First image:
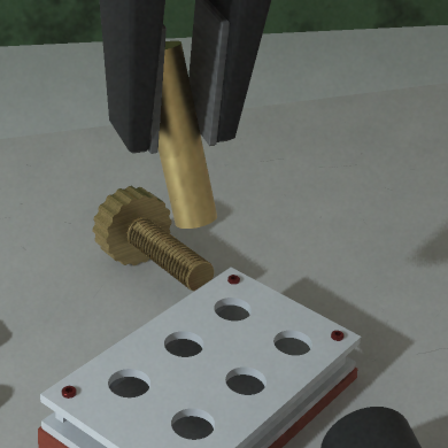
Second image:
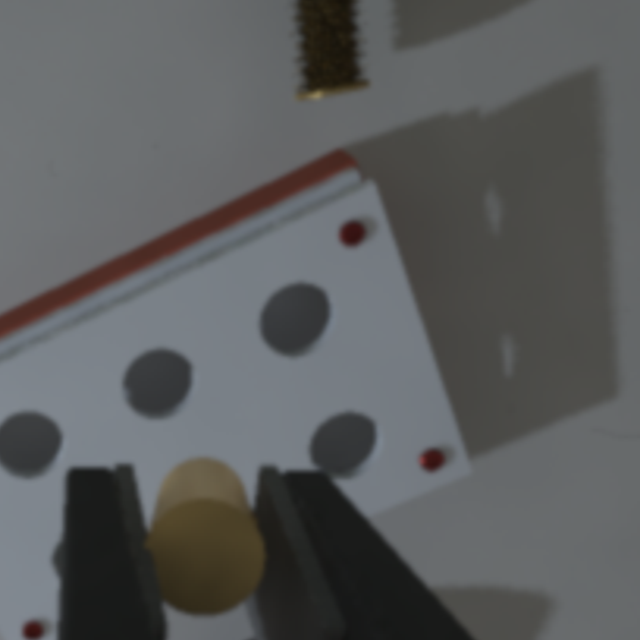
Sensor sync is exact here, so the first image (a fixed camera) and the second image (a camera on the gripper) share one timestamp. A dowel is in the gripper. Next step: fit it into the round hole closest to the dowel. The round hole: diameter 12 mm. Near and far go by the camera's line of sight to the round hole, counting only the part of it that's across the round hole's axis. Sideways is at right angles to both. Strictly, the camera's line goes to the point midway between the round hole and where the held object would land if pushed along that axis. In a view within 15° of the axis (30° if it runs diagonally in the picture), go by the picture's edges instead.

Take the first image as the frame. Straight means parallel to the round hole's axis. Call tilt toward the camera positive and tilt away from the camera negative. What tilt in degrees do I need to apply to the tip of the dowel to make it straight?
-12°
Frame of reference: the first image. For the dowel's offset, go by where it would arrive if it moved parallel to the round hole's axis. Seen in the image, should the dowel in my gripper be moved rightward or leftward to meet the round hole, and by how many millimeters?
Leftward, 0.8 mm
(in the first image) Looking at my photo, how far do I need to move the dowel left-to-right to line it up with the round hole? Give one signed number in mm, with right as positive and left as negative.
-0.8 mm
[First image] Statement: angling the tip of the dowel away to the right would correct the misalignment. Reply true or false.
false
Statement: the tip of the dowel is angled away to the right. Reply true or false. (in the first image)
true
